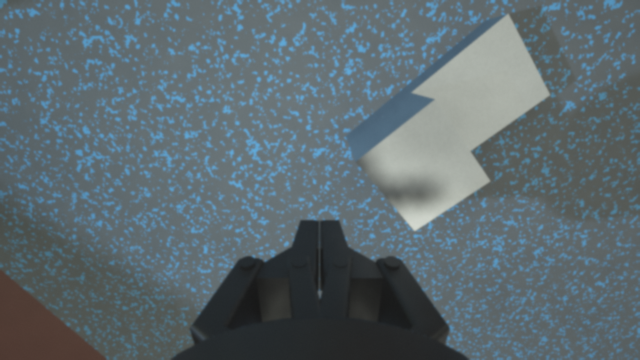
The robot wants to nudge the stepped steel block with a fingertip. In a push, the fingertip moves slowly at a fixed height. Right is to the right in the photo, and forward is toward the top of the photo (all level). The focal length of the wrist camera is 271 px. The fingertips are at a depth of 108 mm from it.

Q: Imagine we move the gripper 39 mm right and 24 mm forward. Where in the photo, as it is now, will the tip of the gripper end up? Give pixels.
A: (428, 185)

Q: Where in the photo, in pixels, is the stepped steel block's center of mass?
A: (428, 134)

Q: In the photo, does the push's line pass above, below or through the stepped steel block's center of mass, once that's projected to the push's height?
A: Below it

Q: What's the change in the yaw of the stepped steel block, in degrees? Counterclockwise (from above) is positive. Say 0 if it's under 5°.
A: 11
